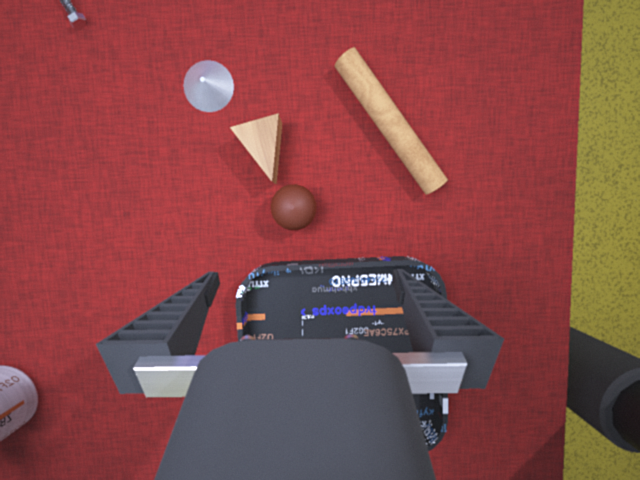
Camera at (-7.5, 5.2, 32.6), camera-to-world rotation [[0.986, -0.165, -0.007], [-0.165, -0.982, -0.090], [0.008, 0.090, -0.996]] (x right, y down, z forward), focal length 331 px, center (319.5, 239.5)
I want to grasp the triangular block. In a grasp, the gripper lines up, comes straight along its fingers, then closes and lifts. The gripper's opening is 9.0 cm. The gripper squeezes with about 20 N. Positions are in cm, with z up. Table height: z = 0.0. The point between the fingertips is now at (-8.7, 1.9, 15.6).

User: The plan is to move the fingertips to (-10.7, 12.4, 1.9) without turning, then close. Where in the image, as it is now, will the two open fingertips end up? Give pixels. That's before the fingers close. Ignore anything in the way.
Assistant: (219, 137) and (318, 136)

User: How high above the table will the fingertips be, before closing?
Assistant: 1.9 cm

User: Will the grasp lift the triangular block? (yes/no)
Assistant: yes

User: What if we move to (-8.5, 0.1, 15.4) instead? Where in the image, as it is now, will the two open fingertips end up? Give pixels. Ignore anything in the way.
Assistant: (229, 308) and (398, 306)

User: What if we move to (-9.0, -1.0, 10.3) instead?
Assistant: (244, 303) and (375, 301)

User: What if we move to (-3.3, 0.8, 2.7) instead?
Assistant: (321, 250) and (419, 248)

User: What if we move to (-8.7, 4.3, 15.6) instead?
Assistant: (210, 231) and (385, 229)

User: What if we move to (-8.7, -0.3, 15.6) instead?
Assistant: (227, 318) and (398, 316)

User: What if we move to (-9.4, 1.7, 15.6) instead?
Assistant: (206, 282) and (378, 280)

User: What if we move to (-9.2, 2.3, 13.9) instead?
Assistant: (217, 265) and (375, 263)

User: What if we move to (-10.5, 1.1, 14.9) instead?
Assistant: (193, 293) and (358, 291)
